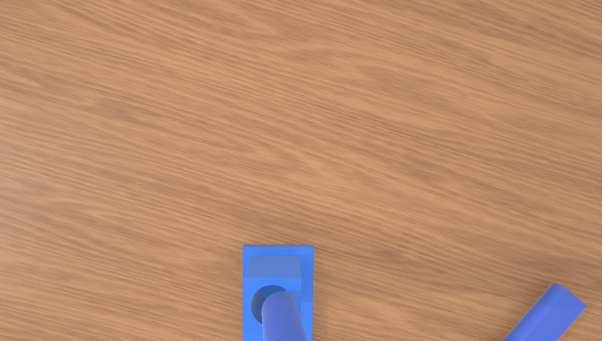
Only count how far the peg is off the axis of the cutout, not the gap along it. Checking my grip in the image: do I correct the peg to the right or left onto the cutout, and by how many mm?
Left, 5.2 mm

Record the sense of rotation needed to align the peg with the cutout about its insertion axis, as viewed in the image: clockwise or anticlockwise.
anticlockwise

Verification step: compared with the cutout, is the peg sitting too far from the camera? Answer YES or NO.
YES

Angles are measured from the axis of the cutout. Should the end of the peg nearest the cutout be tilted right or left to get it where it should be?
right

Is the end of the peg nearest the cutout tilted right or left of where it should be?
left

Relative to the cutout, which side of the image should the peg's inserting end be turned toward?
Right
